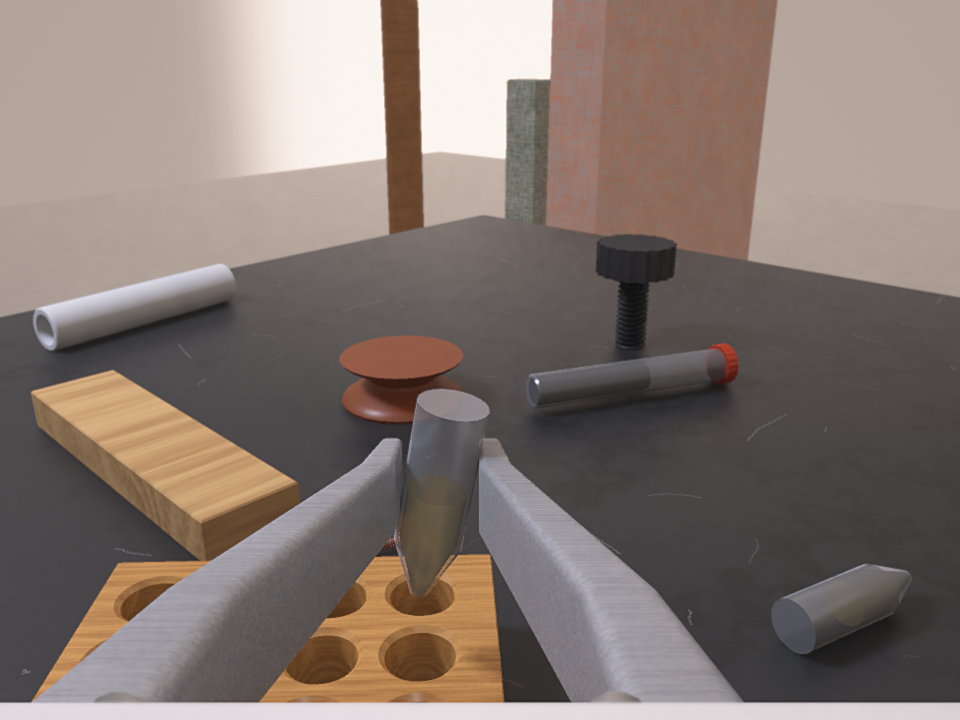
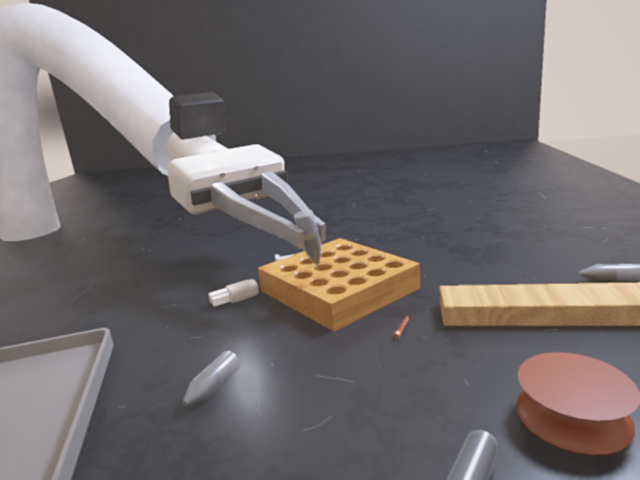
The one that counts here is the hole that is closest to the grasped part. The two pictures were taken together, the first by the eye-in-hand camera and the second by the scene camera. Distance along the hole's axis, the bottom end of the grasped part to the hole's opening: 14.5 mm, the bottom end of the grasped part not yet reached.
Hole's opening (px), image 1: (420, 651)
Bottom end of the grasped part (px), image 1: (418, 592)
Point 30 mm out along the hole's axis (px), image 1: (416, 531)
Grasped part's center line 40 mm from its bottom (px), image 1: (450, 422)
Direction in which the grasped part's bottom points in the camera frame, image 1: [-0.18, 0.92, 0.35]
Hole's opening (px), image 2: (318, 281)
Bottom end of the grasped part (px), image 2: (317, 264)
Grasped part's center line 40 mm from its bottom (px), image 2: (304, 218)
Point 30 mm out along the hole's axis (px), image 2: (314, 245)
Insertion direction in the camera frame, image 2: [0.09, 0.94, 0.32]
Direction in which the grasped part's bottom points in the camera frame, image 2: [0.24, 0.88, 0.41]
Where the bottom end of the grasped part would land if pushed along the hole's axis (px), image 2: (319, 281)
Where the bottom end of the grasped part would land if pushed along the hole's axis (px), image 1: (420, 648)
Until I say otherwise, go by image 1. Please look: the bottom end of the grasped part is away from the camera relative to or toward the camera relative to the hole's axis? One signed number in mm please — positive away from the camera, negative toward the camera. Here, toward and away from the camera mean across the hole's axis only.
+0.9
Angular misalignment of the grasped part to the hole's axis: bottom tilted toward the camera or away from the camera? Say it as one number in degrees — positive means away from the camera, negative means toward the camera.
+1.1
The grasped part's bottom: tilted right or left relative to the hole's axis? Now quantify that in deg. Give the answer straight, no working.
Left, 10.3°
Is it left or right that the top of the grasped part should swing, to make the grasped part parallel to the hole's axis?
Left
